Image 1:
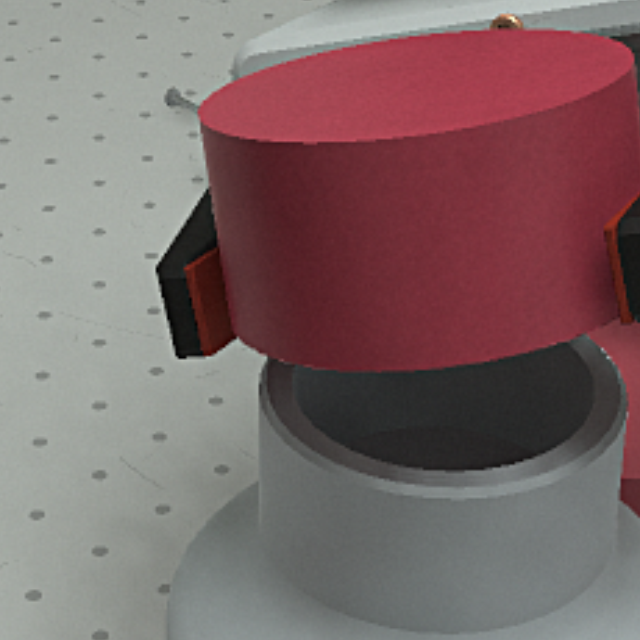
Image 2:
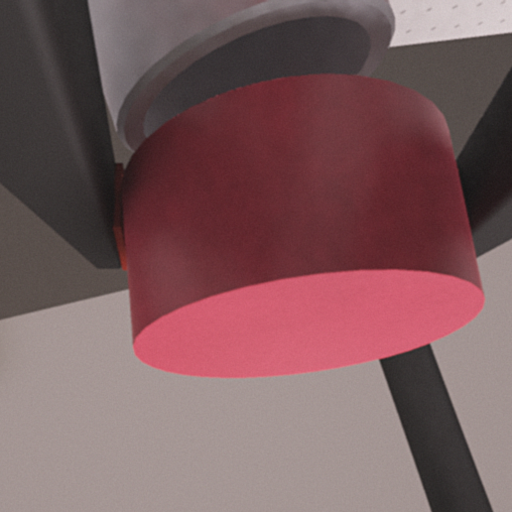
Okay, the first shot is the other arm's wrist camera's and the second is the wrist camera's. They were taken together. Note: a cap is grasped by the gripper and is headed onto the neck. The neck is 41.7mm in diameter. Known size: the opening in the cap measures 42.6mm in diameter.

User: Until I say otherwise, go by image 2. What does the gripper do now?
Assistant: Swing the cap's back end 10 deg right and 12 deg farther from the camera, pivoting on its leading end. Shift the cap 1 mm right and 2 mm closer to the camera. Then push it straight on.
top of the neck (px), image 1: [443, 381]
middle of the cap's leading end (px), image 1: [441, 294]
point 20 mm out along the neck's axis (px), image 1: [450, 228]
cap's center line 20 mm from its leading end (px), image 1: [418, 118]
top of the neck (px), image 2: [255, 95]
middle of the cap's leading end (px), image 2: [280, 179]
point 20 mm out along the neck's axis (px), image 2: [300, 222]
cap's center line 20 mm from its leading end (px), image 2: [298, 308]
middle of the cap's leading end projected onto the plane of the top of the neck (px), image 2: [253, 101]
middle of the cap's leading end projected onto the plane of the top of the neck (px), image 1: [437, 388]
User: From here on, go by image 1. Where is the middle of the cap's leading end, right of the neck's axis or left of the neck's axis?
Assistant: left
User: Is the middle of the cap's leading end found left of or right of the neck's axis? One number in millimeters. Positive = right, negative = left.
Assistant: -1
